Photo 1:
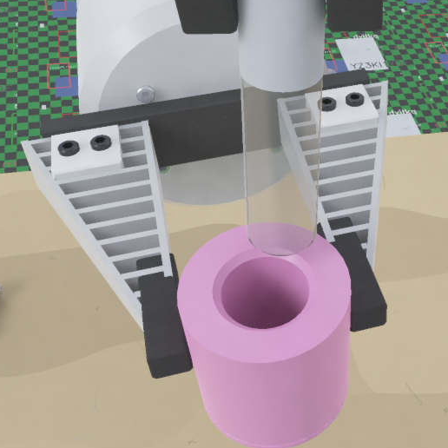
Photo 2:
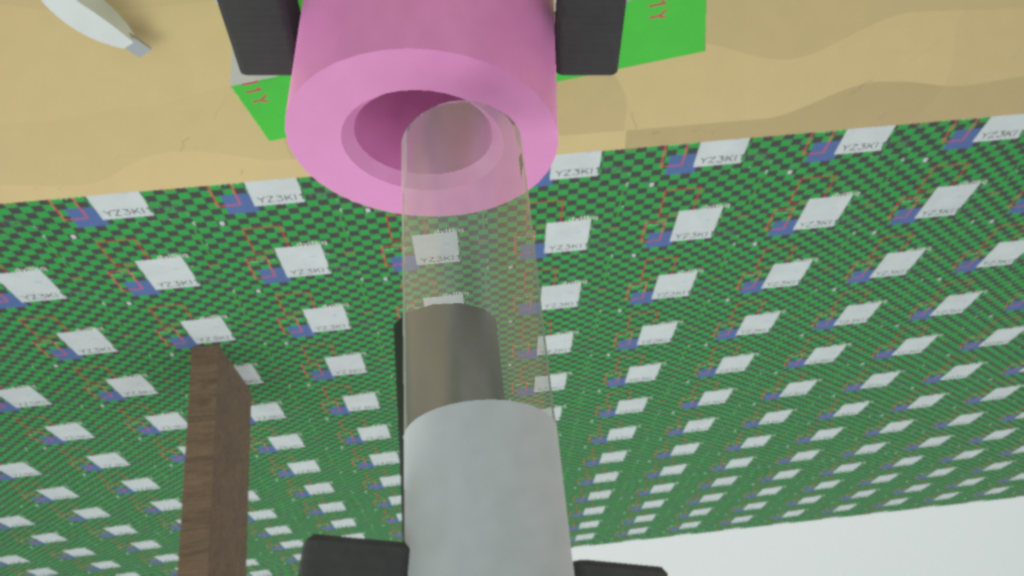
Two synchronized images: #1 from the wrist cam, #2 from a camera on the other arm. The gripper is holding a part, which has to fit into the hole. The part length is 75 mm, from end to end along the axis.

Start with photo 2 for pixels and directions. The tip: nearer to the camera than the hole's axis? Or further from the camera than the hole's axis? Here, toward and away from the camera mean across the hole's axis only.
nearer
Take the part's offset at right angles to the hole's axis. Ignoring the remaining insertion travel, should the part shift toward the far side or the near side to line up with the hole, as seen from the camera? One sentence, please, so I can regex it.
It should shift toward the far side.
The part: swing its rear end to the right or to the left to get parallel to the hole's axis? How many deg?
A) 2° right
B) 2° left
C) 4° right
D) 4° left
D
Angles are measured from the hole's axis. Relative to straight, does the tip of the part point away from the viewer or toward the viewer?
away
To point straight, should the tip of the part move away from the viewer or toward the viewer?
toward
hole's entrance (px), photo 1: (264, 287)
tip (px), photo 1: (281, 234)
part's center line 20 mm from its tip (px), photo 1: (281, 153)
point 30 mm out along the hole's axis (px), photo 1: (252, 181)
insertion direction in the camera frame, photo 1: [-0.03, 0.66, 0.75]
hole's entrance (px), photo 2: (423, 143)
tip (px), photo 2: (461, 141)
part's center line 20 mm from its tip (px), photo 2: (470, 282)
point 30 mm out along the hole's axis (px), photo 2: (410, 365)
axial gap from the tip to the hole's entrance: 5.4 mm
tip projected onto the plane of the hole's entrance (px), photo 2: (462, 103)
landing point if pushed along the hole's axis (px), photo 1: (283, 251)
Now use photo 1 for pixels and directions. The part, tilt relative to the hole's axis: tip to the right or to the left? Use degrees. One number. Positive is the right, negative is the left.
-4
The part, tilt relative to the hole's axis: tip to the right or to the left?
left
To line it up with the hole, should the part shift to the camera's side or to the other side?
the camera's side
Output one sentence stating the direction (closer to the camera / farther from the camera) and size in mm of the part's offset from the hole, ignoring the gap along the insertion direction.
The part is 8.4 mm farther from the camera.
